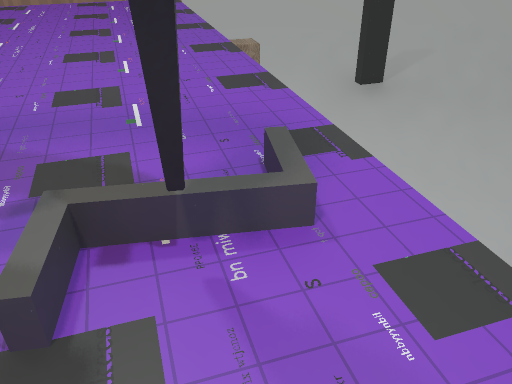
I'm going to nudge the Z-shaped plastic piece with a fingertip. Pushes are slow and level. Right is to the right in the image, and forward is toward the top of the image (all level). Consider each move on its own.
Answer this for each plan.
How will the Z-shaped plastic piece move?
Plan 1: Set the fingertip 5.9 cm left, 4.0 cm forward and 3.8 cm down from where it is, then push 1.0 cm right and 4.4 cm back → It slides, and turns counterclockwise by about 15° (seen from above).
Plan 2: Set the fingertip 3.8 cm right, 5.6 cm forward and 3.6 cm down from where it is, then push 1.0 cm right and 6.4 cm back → It slides, and turns clockwise by about 25° (seen from above).
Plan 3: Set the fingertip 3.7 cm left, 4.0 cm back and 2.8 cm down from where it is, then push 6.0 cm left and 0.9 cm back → It slides, and turns clockwise by about 10° (seen from above).
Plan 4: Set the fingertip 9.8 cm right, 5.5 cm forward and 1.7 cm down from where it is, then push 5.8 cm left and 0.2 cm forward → It slides, and turns counterclockwise by about 5° (seen from above).
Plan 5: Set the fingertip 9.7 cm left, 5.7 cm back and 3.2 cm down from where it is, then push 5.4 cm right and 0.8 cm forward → It slides, and turns counterclockwise by about 10° (seen from above).
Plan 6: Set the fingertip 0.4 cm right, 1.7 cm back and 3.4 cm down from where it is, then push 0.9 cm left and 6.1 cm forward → It slides along with almost no turn.
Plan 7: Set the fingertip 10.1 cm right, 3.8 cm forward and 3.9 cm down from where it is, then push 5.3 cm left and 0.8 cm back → It slides along with almost no turn.
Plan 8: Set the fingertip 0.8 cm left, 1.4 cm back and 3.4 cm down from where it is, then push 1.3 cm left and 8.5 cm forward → It slides, and turns clockwise by about 20° (seen from above).
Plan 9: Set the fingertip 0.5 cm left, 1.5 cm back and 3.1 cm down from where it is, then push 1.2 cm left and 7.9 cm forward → It slides, and turns clockwise by about 10° (seen from above).
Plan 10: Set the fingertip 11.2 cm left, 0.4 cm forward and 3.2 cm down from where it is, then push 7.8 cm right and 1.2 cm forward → It slides along with almost no turn.
